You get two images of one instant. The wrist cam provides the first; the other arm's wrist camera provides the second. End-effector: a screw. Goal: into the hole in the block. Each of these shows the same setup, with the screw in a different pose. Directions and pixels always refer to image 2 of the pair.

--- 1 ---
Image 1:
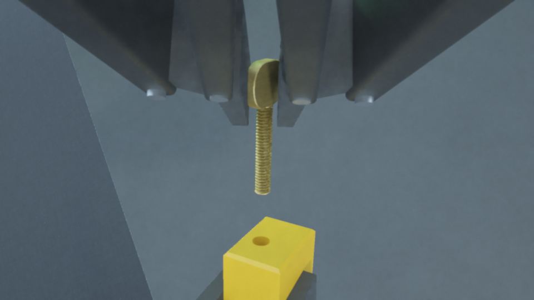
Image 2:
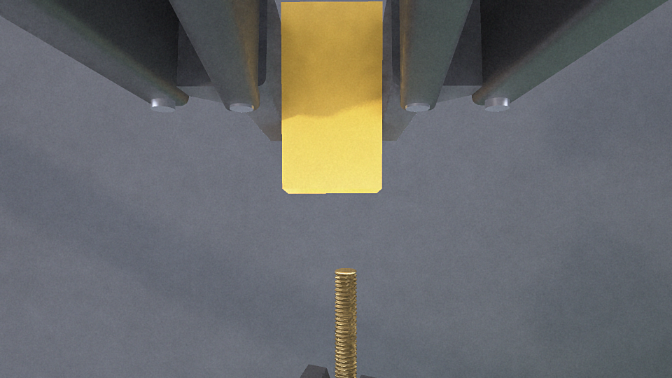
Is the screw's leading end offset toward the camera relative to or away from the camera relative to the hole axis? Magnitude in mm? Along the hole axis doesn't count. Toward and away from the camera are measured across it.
0.0 mm
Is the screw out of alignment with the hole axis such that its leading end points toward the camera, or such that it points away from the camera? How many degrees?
0.0°
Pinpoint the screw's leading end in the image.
(345, 270)

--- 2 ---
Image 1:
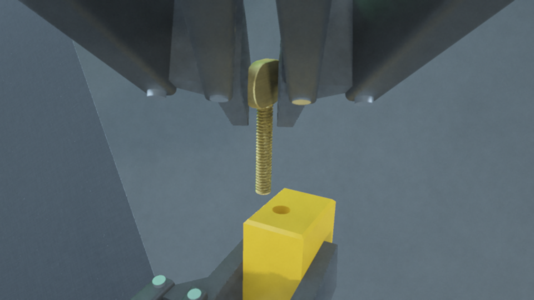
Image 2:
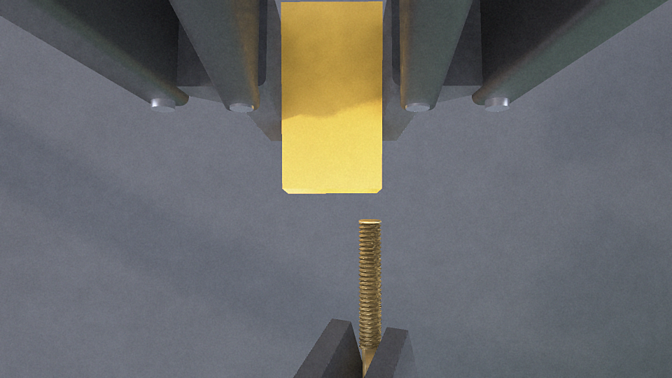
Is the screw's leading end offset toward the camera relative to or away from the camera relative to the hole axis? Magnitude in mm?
Toward, 3.3 mm
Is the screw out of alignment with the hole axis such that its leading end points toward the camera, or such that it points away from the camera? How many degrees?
Away, 0.1°
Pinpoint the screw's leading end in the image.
(369, 220)

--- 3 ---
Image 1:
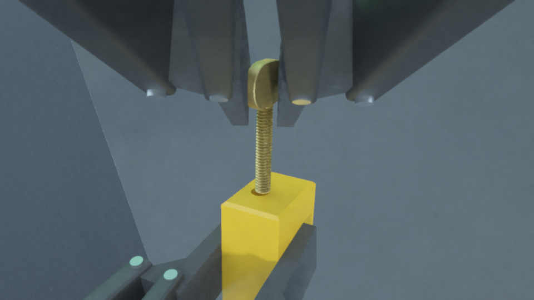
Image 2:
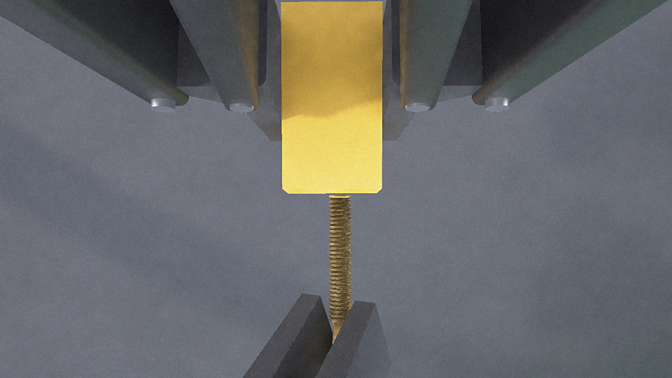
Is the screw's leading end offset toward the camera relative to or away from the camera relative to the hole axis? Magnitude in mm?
Toward, 0.8 mm
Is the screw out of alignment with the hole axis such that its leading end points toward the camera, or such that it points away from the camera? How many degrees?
0.0°
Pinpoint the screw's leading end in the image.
(340, 195)

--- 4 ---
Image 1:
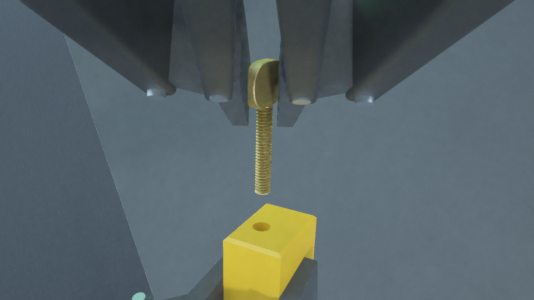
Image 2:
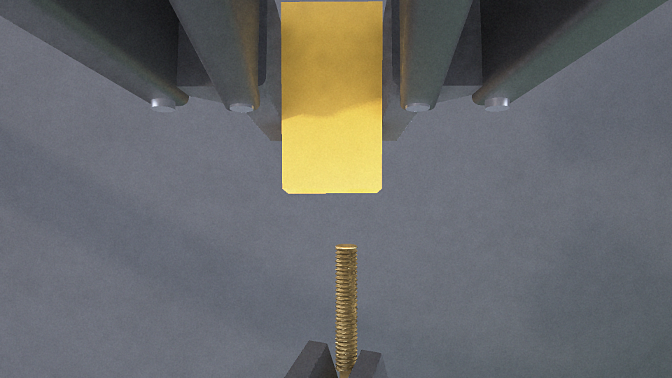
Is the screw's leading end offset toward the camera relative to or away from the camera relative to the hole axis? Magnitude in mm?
Away, 0.3 mm
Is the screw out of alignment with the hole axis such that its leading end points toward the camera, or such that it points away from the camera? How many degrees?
0.0°
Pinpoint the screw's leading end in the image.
(346, 245)

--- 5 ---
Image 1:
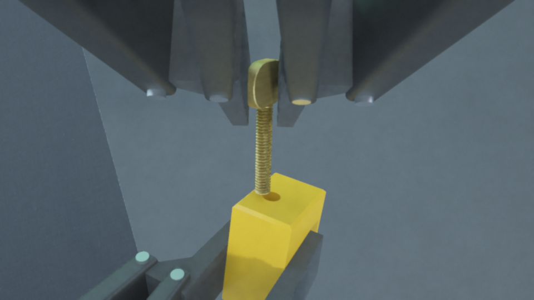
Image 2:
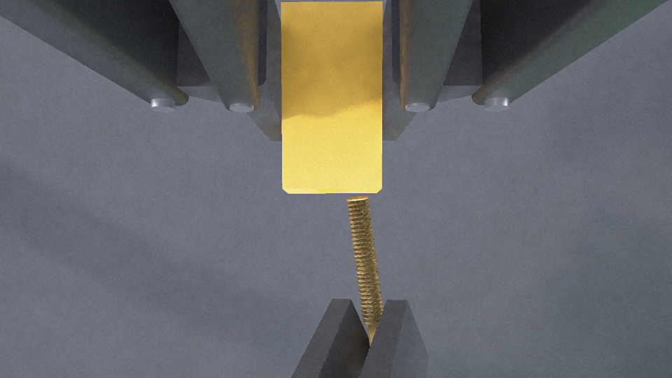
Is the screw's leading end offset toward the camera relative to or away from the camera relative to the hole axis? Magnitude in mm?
Toward, 2.0 mm
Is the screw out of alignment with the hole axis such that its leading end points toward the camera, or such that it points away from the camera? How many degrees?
Toward, 1.7°
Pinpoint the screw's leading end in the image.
(357, 197)
